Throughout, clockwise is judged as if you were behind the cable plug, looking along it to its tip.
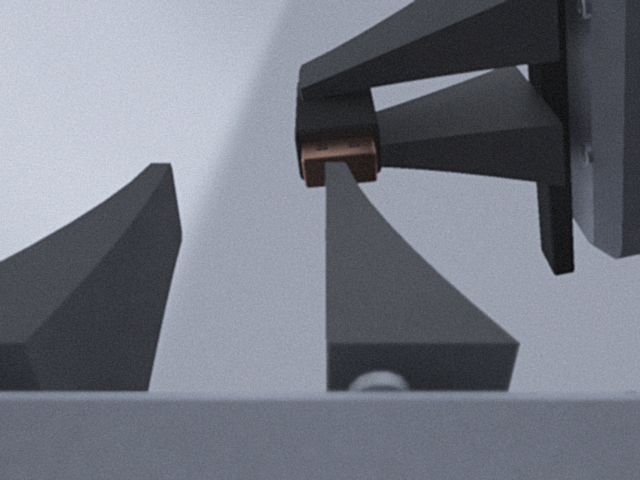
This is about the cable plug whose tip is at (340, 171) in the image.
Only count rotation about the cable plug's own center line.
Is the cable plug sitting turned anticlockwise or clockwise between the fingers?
anticlockwise
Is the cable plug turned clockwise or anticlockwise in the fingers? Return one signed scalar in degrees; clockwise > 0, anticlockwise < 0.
-9
